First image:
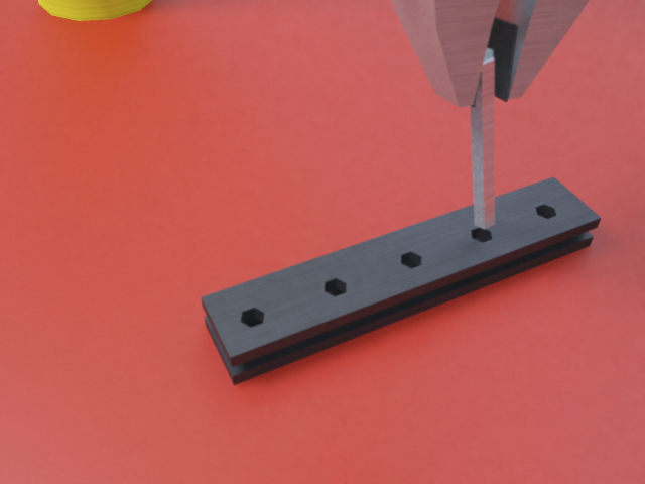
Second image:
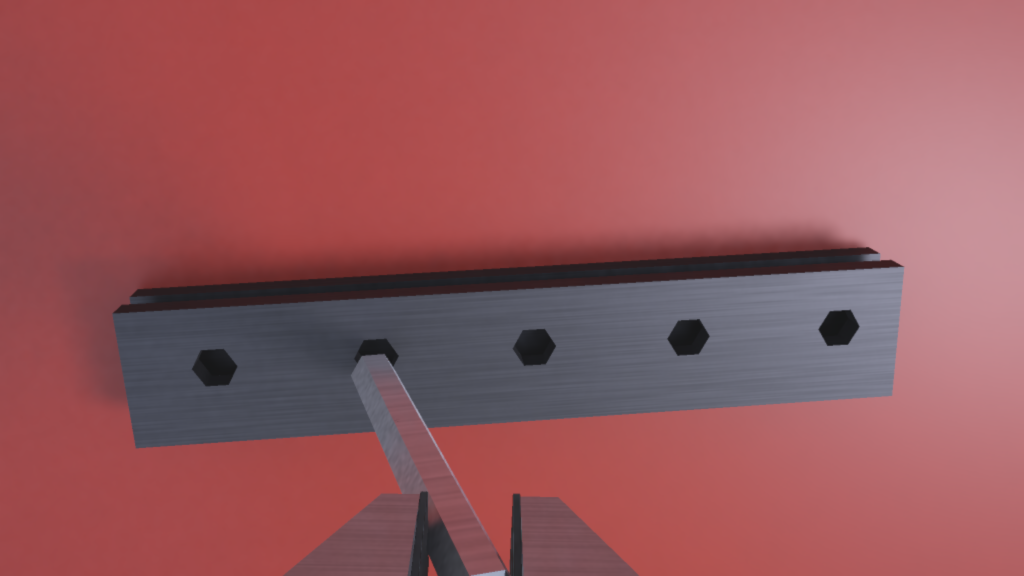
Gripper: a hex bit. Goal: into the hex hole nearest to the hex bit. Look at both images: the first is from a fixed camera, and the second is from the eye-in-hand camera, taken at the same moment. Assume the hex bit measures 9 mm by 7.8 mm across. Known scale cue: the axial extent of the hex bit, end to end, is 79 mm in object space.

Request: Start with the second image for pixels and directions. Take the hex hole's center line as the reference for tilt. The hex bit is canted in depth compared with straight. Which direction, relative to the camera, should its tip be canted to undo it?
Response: Toward the camera
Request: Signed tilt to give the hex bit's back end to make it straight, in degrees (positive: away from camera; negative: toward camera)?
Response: +3°
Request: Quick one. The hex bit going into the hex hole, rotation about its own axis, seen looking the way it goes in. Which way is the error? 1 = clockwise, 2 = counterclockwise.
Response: 1
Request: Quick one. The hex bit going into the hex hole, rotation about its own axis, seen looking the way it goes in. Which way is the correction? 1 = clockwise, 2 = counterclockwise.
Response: 2
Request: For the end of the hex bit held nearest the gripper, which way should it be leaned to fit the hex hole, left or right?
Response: left
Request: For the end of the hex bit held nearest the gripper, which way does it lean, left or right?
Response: right
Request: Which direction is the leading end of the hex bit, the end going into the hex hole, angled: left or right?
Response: left
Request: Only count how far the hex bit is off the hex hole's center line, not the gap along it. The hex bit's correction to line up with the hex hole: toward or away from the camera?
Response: Toward
